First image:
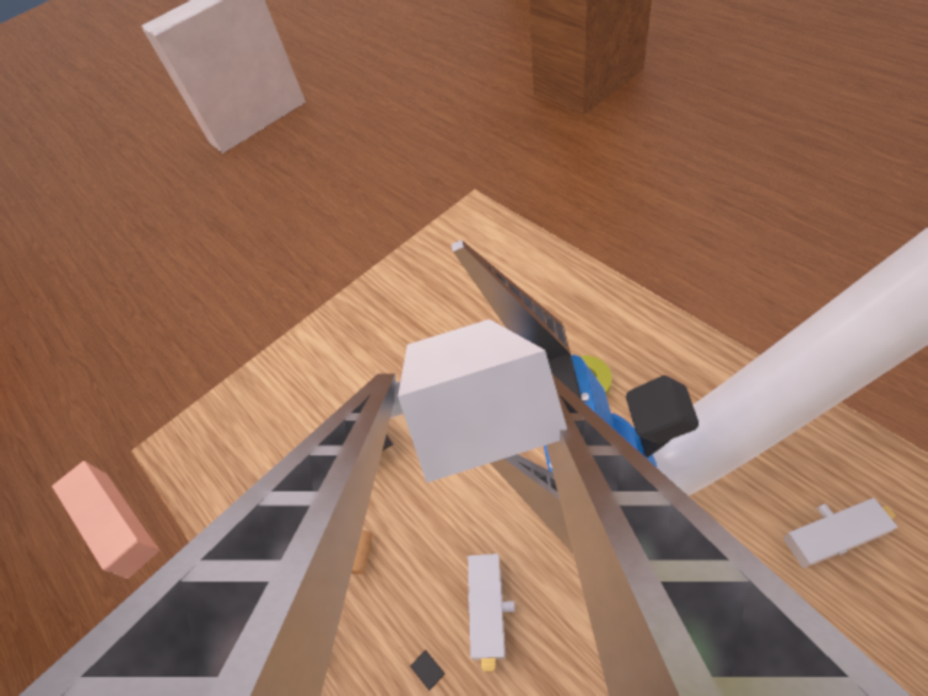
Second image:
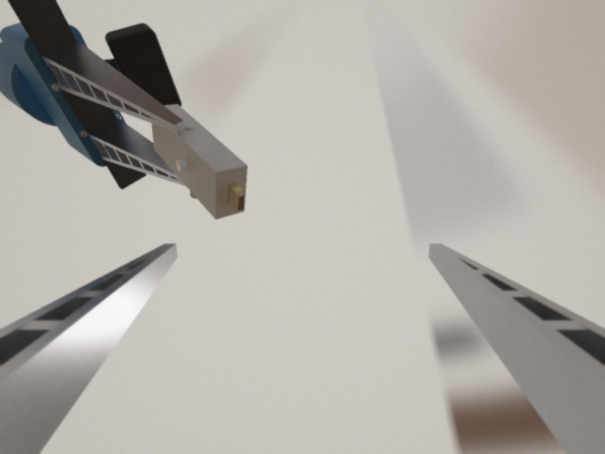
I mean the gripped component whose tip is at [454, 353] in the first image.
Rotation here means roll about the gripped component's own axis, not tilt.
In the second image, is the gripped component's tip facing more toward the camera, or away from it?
Toward

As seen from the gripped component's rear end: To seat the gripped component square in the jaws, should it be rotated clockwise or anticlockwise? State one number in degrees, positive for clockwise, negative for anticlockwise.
17
